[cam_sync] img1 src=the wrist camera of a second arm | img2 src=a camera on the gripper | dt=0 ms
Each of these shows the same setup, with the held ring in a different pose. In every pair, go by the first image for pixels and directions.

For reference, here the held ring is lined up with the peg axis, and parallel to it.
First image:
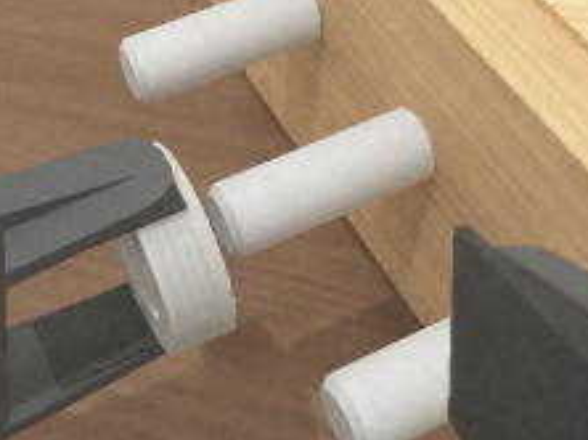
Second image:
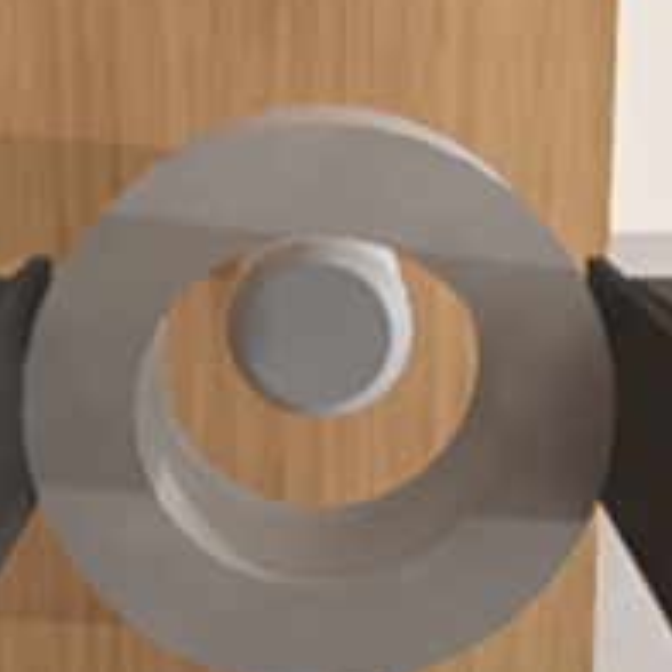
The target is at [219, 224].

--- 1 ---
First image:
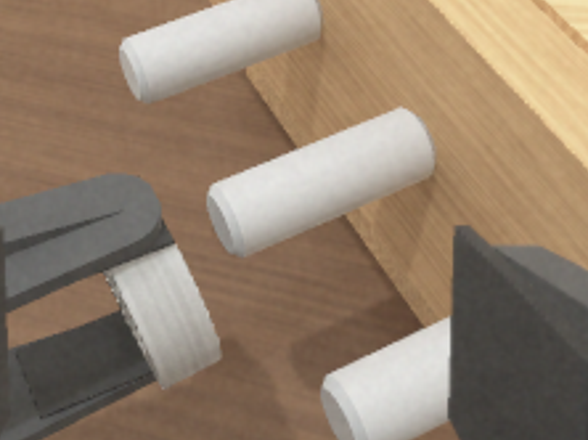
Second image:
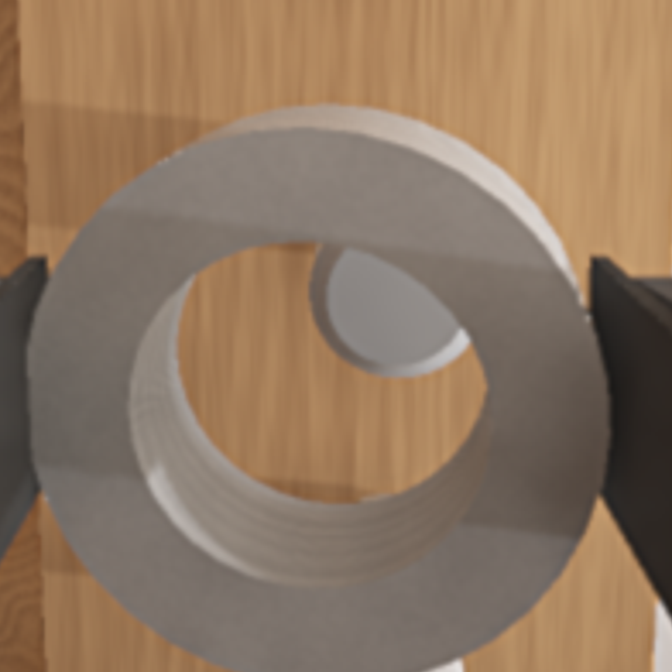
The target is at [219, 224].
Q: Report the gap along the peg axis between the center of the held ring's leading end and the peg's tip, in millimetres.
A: 12.8 mm

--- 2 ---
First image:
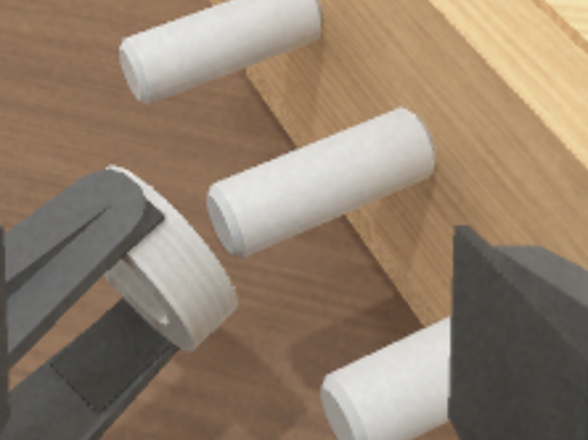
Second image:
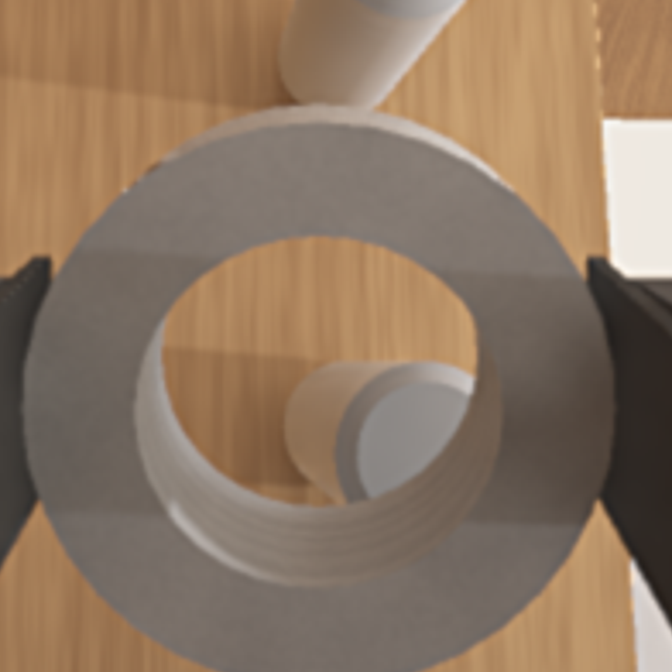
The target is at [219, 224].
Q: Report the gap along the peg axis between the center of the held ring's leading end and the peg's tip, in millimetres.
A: 9.2 mm

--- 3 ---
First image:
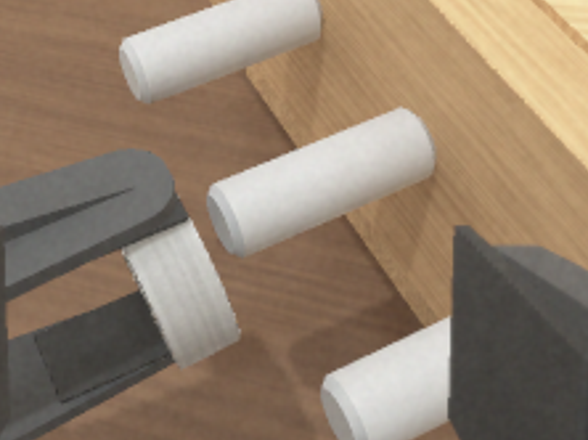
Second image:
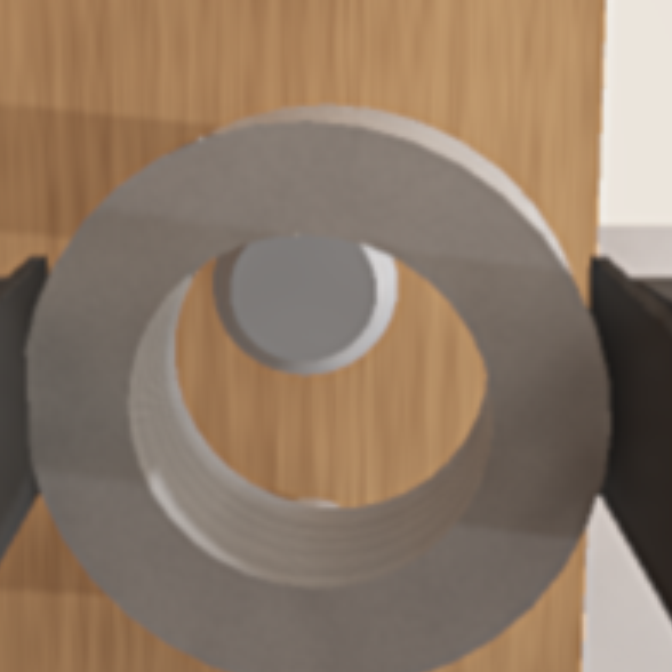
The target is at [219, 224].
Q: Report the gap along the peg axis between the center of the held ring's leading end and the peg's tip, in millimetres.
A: 8.5 mm

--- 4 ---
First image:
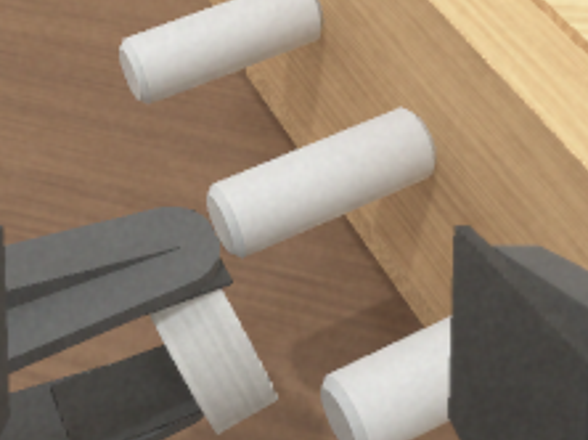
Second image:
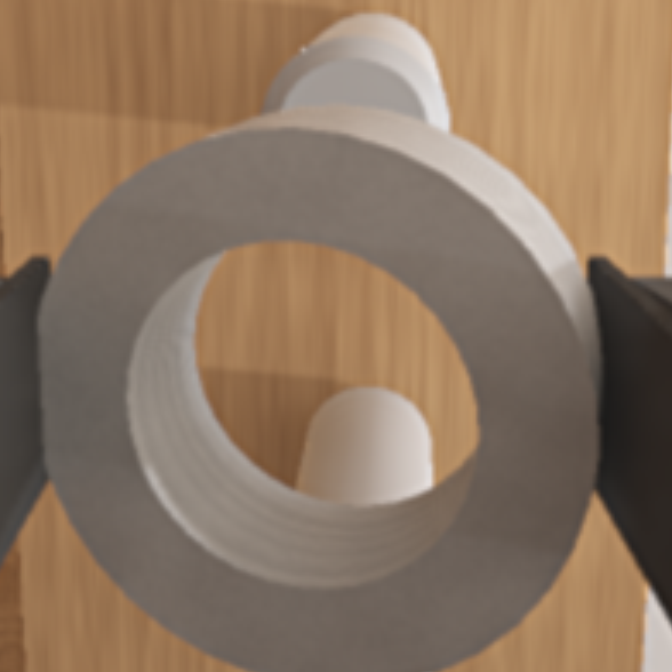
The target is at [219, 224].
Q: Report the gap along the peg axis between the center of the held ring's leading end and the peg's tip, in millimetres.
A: 7.9 mm

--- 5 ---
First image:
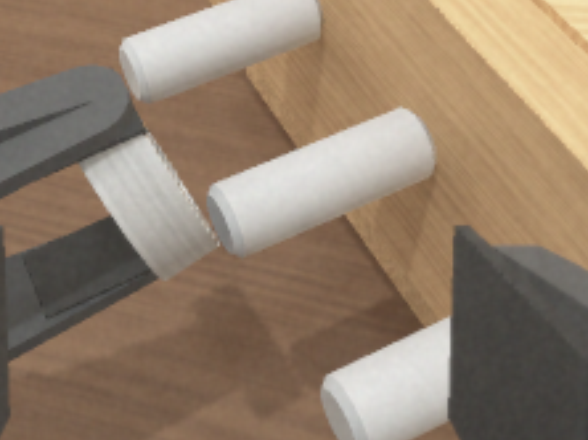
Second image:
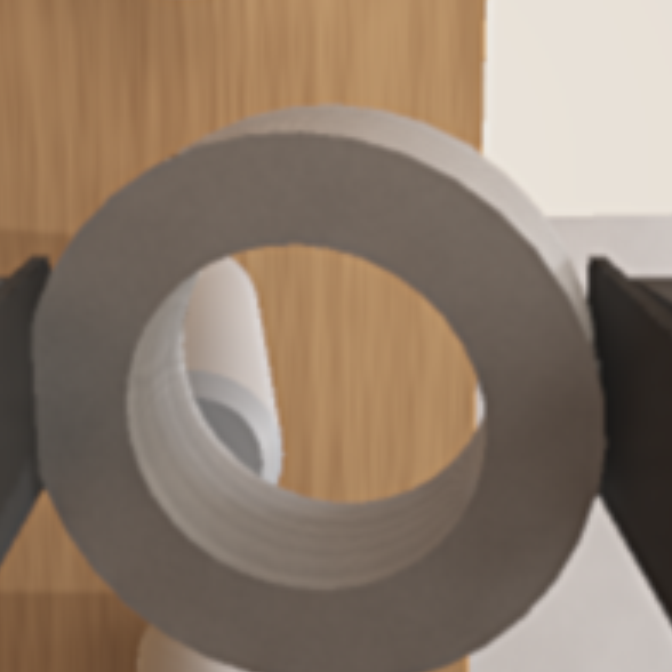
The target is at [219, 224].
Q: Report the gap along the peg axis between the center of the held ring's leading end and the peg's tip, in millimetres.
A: 6.9 mm
